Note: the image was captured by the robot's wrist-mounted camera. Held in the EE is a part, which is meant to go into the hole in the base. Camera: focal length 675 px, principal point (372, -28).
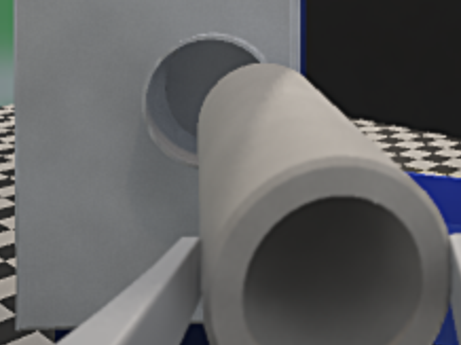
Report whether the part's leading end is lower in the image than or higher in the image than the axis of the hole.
Lower
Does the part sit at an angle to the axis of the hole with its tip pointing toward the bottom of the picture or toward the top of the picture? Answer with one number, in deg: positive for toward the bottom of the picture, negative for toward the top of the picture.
1
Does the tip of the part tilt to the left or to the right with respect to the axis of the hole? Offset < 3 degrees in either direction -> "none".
Left
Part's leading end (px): (262, 125)
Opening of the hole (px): (210, 102)
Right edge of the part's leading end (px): (324, 122)
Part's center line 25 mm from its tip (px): (271, 145)
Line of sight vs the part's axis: 14 degrees
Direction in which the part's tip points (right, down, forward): [-0.26, 0.00, 0.97]
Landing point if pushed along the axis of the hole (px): (264, 120)
